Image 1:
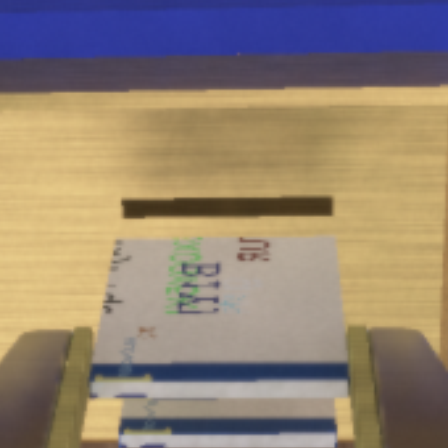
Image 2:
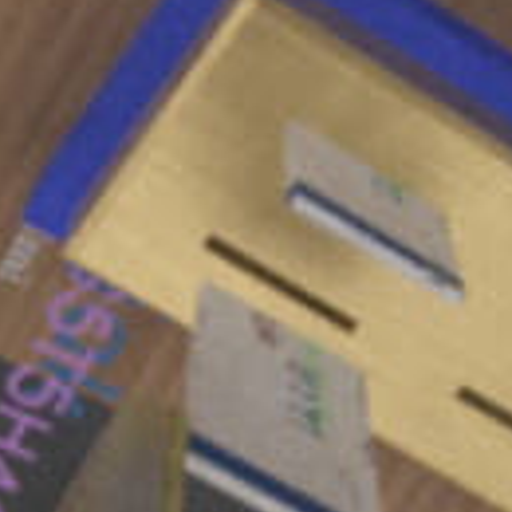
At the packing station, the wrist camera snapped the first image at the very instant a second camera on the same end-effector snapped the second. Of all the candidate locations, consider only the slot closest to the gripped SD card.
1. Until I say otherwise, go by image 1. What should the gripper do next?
It's lined up and straight, so guide it straight in.
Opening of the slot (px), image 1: (227,207)
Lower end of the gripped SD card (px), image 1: (225,245)
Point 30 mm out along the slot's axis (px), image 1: (221,326)
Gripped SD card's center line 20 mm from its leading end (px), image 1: (221,329)
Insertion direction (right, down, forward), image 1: [0.06, -0.42, 0.91]
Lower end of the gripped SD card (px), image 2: (281,330)
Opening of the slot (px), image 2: (281,285)
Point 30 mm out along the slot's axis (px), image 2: (282,432)
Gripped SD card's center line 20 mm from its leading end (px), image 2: (282,435)
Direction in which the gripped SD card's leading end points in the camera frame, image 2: [0.00, -0.29, 0.96]
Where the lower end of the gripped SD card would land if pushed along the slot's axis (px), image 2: (281,285)
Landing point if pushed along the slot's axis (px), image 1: (227,207)
